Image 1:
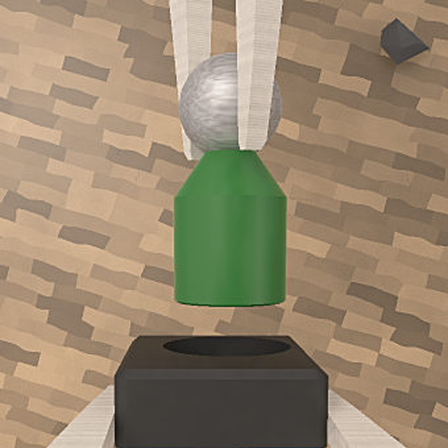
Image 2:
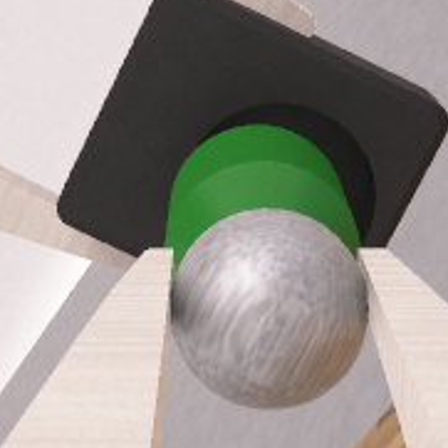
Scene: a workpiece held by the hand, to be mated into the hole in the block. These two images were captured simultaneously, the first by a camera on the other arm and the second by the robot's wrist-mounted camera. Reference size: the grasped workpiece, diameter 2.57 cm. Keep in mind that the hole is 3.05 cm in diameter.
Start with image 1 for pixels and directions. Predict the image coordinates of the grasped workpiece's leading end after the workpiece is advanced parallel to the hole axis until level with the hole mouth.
(229, 348)
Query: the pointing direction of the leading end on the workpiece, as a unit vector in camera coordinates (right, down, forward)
[0.00, 0.99, 0.12]
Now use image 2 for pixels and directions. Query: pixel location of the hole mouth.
(278, 198)
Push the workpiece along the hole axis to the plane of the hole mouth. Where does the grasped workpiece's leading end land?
(254, 190)
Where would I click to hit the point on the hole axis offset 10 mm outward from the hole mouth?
(281, 216)
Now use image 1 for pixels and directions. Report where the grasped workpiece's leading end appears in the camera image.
(229, 301)
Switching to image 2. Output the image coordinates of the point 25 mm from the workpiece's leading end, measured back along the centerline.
(263, 260)
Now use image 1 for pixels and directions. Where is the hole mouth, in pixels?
(226, 345)
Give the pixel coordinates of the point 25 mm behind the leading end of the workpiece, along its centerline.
(230, 191)
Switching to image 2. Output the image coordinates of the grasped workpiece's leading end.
(256, 209)
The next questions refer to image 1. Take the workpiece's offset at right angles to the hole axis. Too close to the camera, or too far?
Too close.
